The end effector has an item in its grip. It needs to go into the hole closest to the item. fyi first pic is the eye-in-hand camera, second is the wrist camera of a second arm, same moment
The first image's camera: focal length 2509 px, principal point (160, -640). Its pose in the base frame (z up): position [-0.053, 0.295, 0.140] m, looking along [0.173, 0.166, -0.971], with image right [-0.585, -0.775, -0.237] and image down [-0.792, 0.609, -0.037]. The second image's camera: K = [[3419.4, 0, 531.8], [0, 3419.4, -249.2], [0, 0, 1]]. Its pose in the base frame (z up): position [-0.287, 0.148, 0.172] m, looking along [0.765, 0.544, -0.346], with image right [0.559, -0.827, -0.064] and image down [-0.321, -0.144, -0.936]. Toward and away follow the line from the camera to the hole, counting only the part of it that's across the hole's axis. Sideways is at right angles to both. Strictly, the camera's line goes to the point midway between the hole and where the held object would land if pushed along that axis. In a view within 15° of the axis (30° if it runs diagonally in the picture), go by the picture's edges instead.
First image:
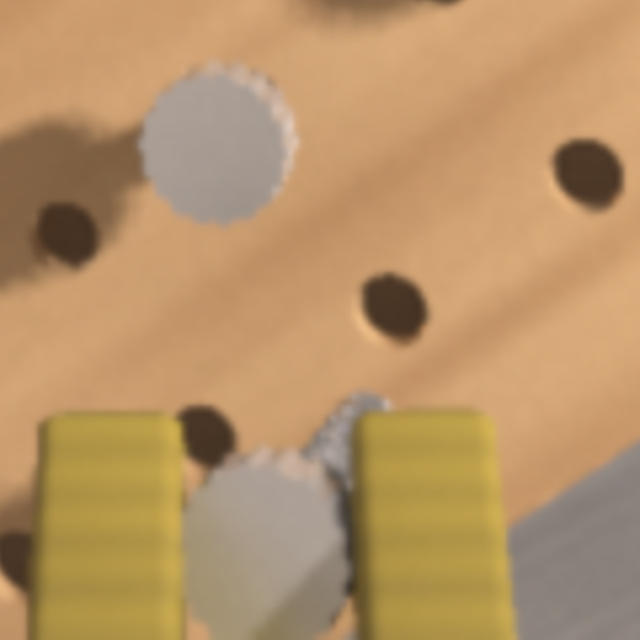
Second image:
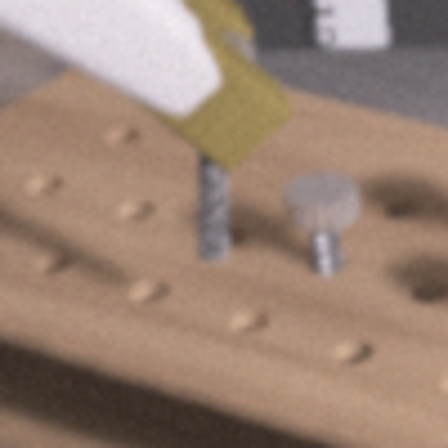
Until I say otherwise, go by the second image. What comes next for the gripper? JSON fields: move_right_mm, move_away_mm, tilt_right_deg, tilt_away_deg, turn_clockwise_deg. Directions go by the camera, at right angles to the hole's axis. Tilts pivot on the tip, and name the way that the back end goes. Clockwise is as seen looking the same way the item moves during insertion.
{"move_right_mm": 2.7, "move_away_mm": 0.5, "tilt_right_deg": -6, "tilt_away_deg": -4, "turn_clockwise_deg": 0}
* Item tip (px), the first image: (367, 423)
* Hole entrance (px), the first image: (391, 311)
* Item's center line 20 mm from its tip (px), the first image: (264, 555)
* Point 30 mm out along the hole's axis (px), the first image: (274, 571)
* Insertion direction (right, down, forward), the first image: [0.24, 0.04, 0.97]
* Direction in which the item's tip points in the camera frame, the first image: [0.28, 0.14, 0.95]
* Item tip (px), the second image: (213, 256)
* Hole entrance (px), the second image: (249, 321)
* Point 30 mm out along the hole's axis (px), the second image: (218, 28)
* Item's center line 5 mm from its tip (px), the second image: (213, 206)
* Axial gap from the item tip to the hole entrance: 7 mm
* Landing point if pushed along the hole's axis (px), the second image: (220, 327)
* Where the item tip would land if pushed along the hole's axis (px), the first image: (390, 367)
